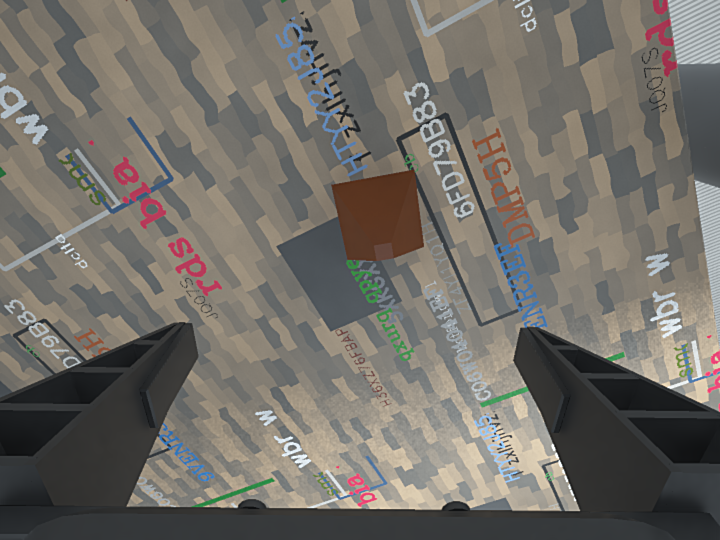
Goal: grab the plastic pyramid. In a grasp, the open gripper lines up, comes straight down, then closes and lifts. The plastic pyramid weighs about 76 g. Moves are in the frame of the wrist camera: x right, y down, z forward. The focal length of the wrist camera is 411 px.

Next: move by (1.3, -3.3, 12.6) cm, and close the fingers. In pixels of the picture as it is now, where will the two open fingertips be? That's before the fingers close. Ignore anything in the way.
(295, 253) and (461, 256)

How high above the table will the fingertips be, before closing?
4.0 cm

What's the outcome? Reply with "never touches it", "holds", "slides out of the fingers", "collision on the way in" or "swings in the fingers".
holds

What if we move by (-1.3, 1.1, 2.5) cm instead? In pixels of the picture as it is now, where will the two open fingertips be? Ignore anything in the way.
(188, 357) and (458, 361)

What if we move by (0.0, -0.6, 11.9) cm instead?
(272, 297) and (443, 299)
